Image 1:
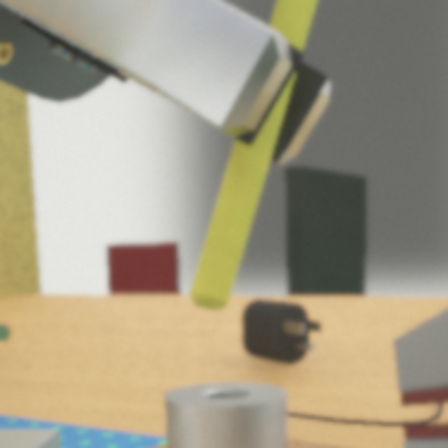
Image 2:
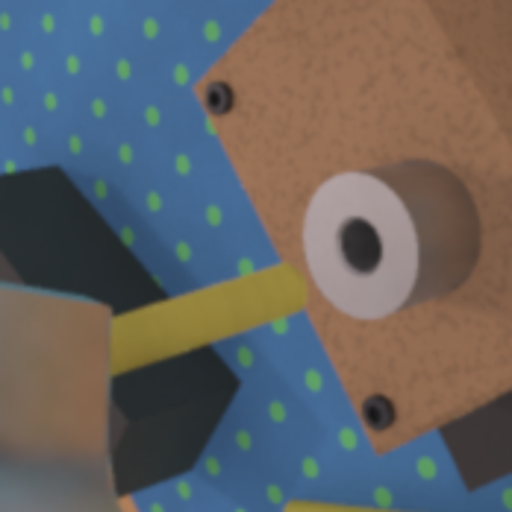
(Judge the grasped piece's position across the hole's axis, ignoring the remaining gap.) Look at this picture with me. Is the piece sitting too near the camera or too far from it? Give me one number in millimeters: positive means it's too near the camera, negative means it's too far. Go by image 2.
+1 mm
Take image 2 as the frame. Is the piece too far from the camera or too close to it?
Too close to the camera, by 1 mm.
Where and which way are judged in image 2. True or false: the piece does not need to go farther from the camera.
False
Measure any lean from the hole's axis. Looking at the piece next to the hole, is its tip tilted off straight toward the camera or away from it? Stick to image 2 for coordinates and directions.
Its tip is tilted off toward the camera.
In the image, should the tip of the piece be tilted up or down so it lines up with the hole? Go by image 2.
down
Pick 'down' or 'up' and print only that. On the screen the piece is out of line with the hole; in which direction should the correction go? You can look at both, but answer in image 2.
up
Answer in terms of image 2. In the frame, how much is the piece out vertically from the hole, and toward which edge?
2 mm, toward the bottom edge
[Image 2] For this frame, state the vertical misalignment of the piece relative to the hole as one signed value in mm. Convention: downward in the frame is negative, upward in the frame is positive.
-2 mm
